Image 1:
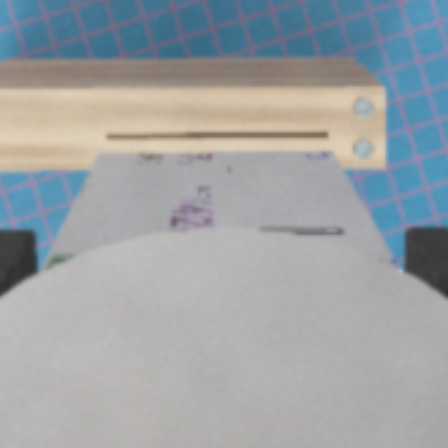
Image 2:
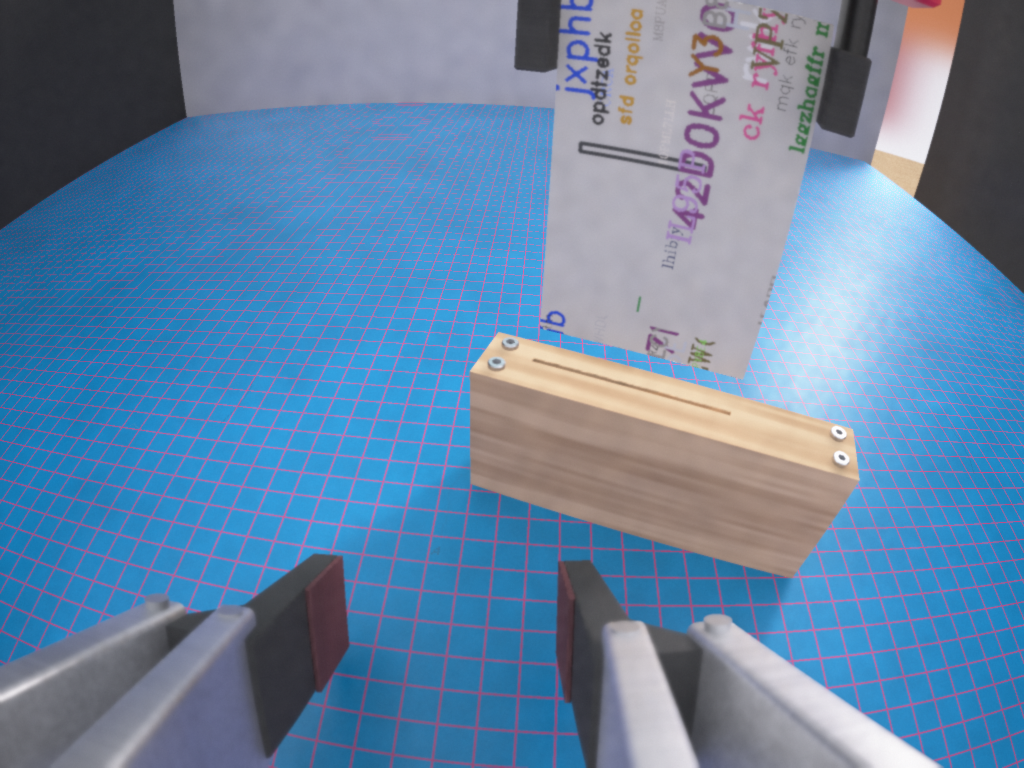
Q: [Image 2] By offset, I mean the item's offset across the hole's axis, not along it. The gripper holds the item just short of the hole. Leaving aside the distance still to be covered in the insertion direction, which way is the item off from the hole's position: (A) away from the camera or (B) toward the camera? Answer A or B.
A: A

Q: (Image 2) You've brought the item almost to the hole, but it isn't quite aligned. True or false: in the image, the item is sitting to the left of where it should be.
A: False
